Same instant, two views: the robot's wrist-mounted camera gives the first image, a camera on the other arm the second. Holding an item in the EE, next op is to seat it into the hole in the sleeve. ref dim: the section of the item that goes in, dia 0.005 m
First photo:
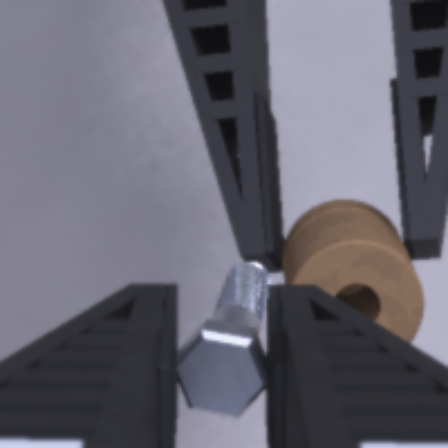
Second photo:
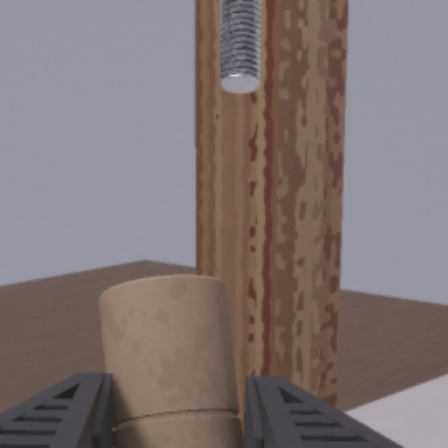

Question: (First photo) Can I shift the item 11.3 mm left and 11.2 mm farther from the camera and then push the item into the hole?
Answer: Not yet. That move goes the wrong way. Tilt the item's rear end 7 deg right and 2 deg closer to the camera, pivoting on its leading end. Shift the item 11.3 mm right and 11.2 mm farther from the camera. Then push it straight in.
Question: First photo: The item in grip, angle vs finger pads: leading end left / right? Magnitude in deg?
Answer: 6 deg right
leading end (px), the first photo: [248, 283]
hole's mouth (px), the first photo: [356, 306]
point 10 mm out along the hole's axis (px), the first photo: [363, 331]
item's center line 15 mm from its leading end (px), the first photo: [233, 333]
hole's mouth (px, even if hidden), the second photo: [162, 290]
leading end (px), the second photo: [240, 85]
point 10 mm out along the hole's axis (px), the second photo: [154, 215]
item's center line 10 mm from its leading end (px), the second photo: [240, 9]
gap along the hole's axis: 22.0 mm
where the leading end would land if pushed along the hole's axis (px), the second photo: [260, 260]
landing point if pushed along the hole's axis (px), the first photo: [246, 234]
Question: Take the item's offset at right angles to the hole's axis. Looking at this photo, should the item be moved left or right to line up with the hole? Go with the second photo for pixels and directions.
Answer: It should be moved left.
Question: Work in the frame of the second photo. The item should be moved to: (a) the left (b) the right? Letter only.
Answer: a
